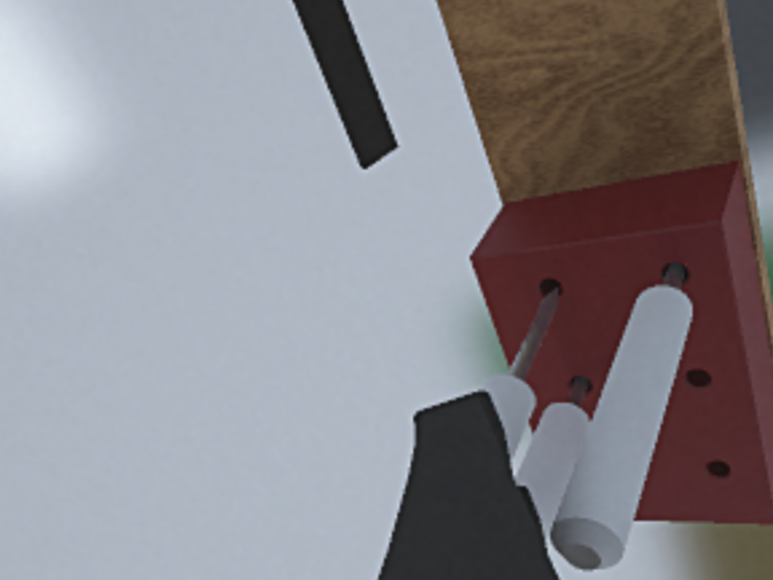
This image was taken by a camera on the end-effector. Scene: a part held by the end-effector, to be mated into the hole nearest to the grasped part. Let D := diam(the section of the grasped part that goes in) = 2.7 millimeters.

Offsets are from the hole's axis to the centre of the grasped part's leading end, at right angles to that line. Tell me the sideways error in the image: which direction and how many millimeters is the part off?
Right, 0.8 mm
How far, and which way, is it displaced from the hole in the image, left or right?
0.8 mm right
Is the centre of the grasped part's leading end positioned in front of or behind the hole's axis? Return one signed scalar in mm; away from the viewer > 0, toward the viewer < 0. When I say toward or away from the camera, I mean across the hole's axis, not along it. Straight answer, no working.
-0.8
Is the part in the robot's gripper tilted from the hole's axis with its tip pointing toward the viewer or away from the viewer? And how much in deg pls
1° toward
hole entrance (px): (550, 289)
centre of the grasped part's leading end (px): (556, 288)
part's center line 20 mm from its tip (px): (522, 363)
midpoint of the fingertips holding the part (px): (479, 470)
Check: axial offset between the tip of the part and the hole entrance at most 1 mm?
yes
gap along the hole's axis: 0.2 mm
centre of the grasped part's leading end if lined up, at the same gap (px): (550, 290)
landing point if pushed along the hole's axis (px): (556, 288)
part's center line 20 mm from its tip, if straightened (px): (521, 360)
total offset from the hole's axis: 1.1 mm
